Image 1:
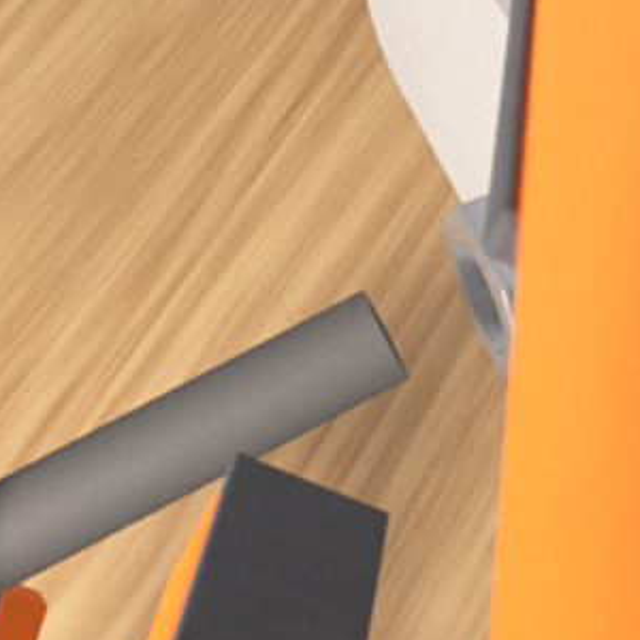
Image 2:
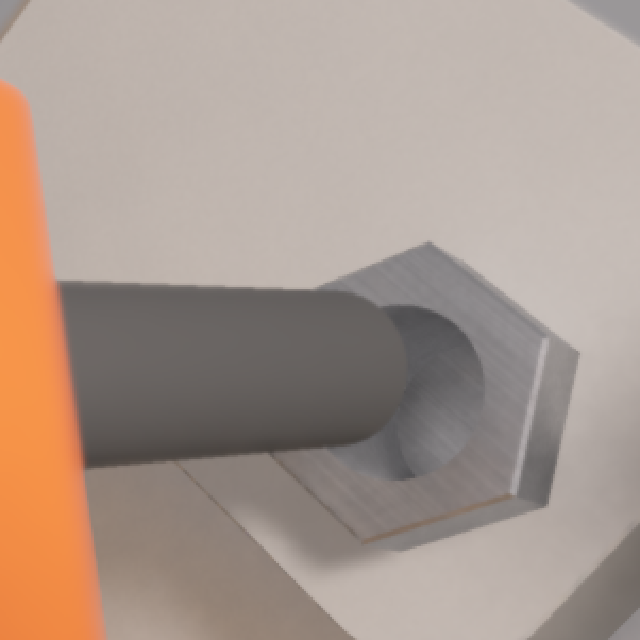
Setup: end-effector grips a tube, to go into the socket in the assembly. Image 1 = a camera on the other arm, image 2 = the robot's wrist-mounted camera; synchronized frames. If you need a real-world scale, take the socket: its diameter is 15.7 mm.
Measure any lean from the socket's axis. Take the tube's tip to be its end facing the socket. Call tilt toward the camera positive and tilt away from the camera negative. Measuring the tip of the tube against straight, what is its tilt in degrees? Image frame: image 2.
+3.8°

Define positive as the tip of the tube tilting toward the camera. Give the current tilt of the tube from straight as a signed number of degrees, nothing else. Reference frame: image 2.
3.8

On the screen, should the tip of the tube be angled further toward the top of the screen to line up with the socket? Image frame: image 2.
No
